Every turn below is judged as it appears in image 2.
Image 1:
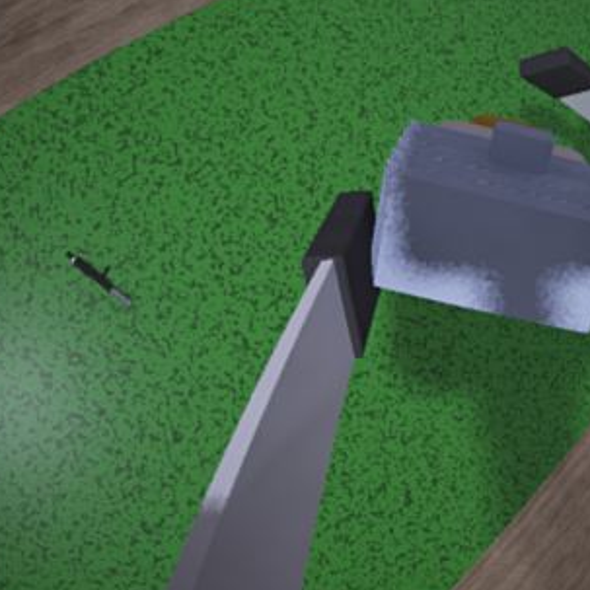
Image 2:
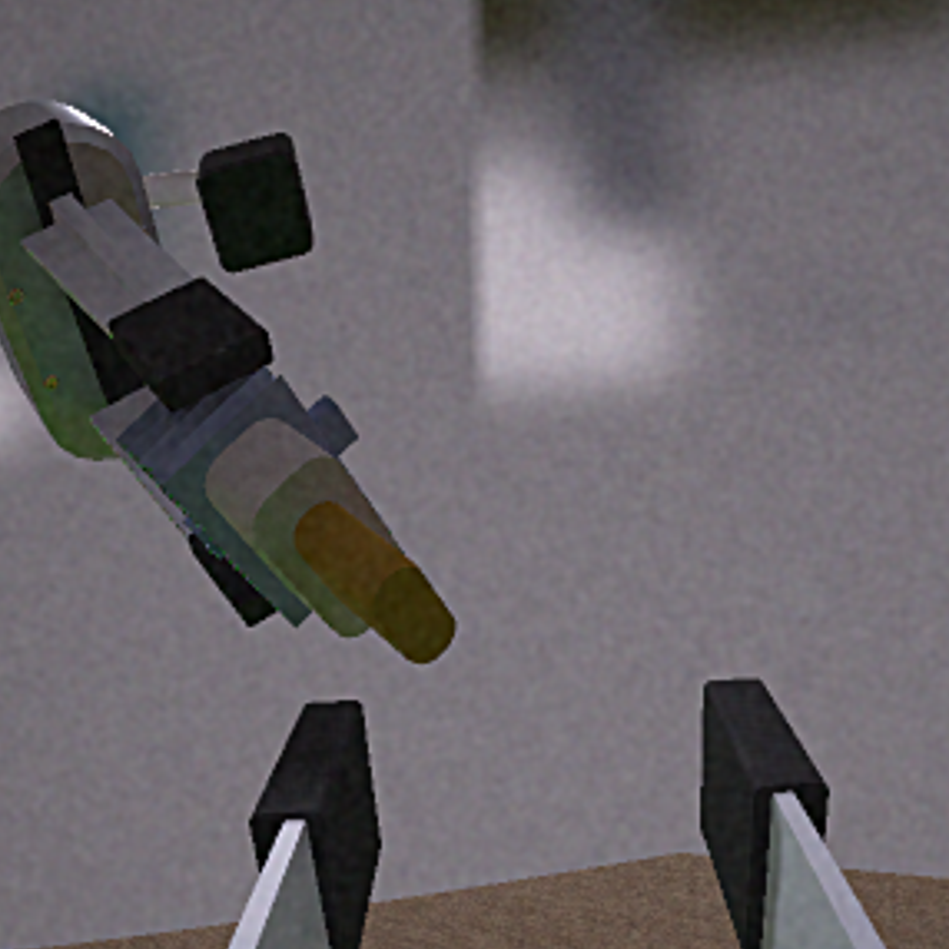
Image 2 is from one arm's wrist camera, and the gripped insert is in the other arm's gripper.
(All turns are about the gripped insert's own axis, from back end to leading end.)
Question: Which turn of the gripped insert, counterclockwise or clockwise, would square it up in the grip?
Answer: clockwise
